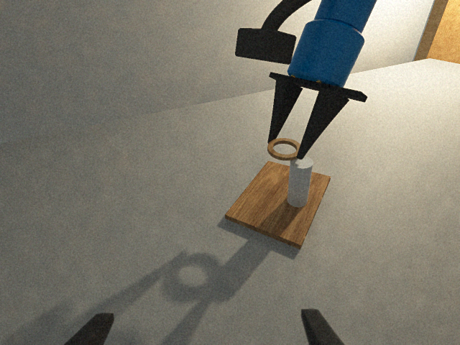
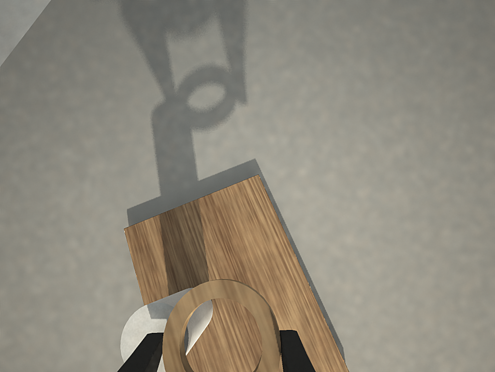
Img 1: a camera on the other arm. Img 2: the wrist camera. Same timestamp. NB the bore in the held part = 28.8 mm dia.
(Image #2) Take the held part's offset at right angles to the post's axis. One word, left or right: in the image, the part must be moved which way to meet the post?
left
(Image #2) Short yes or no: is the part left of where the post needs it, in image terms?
No
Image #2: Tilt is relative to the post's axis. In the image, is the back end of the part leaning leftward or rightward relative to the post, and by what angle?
Leftward, 5°
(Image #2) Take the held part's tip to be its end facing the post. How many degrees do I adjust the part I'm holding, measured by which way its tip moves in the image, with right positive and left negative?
-5°
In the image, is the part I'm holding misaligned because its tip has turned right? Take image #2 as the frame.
Yes
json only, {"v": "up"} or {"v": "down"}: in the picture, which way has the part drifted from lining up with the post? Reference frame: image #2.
{"v": "up"}
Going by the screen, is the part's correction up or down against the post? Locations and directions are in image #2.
The correction is down on the screen.
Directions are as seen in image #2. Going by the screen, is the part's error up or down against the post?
The error is up on the screen.
